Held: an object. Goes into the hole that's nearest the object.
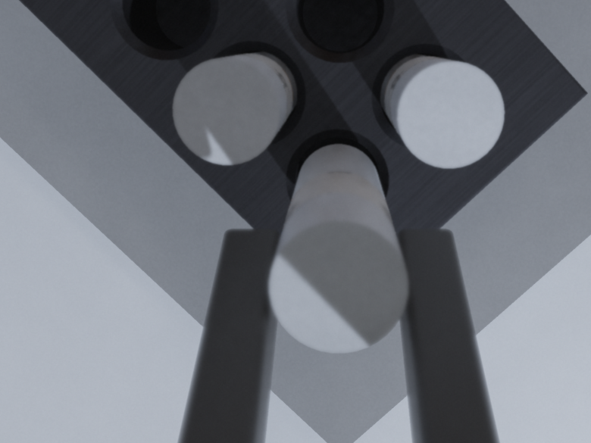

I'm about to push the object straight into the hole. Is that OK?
Yes. It's lined up and straight, so guide it straight in.
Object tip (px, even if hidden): x=338, y=183
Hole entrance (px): x=337, y=180
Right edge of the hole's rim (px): x=380, y=180
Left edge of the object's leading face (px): x=302, y=183
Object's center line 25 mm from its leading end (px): x=338, y=209
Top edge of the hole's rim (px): x=337, y=138
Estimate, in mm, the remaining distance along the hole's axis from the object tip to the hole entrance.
Hard to tell from nearly end-on: probably 0 to 5 mm. A side view would help.
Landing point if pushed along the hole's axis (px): x=338, y=182
